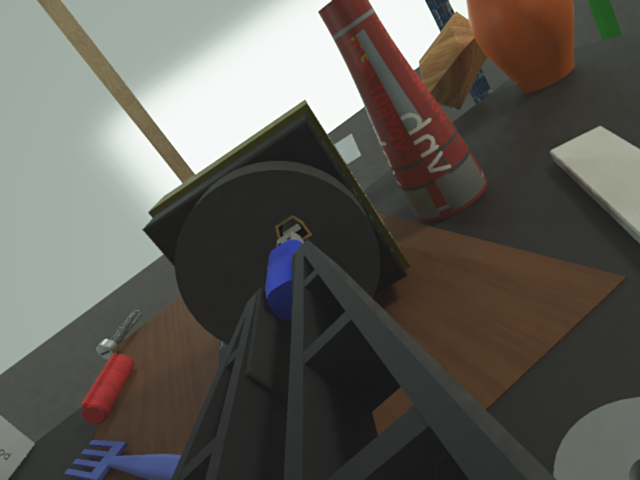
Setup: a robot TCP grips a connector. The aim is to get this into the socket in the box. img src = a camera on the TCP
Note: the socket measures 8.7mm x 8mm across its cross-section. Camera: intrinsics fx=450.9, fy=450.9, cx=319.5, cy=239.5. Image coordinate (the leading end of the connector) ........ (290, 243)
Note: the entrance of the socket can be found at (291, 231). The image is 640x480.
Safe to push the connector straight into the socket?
Yes. It's lined up and straight, so push it straight in.
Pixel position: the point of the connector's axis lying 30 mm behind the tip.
(290, 285)
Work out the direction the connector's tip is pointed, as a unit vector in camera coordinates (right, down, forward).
[-0.06, -0.36, 0.93]
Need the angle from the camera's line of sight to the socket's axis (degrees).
20°
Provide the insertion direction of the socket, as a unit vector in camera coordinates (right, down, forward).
[-0.06, -0.36, 0.93]
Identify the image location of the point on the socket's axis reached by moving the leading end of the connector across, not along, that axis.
(291, 243)
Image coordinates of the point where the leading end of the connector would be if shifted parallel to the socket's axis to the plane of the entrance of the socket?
(290, 231)
